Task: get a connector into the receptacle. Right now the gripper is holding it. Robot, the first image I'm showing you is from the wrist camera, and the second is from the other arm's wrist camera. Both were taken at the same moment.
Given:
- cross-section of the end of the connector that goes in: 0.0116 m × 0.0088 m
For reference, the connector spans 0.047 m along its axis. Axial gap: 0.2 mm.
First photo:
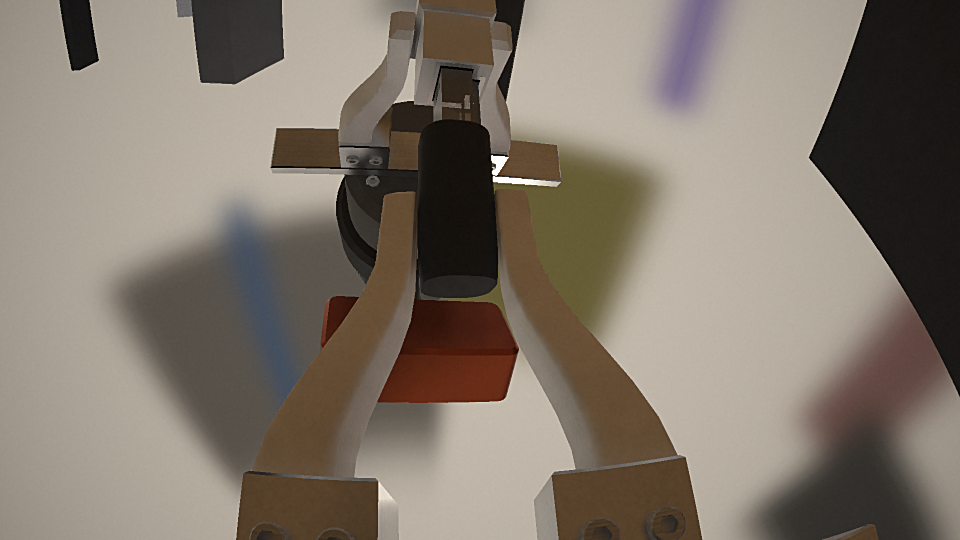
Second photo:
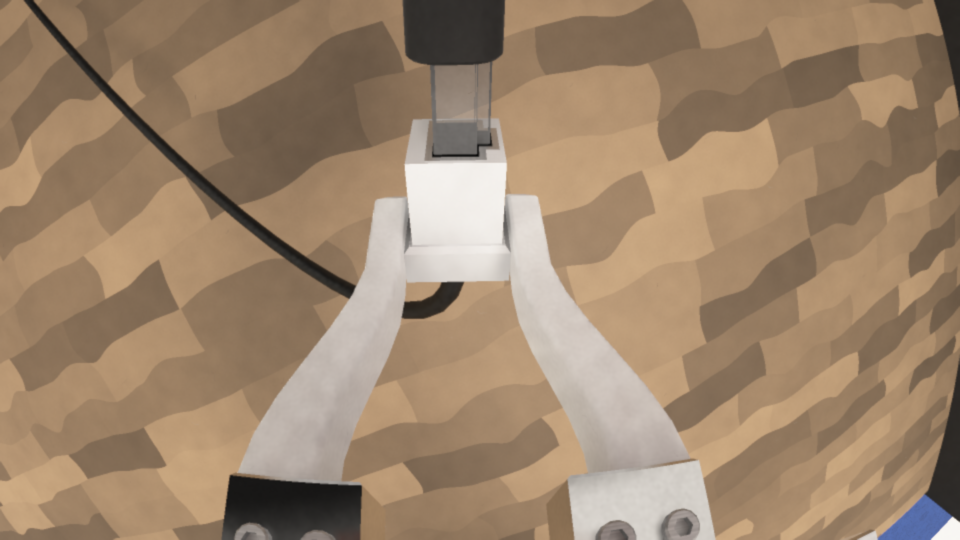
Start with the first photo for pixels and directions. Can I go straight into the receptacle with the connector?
Yes. It's lined up and straight, so guide it straight in.
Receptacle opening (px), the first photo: (452, 85)
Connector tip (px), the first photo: (451, 86)
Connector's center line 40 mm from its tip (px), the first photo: (457, 251)
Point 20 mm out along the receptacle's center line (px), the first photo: (454, 158)
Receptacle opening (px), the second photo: (455, 138)
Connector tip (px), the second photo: (455, 138)
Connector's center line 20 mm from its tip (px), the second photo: (454, 19)
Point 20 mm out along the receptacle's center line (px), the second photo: (454, 20)
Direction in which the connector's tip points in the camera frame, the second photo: [-0.02, 0.72, 0.69]
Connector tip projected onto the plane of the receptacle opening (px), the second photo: (455, 138)
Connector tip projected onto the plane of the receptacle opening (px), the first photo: (451, 85)
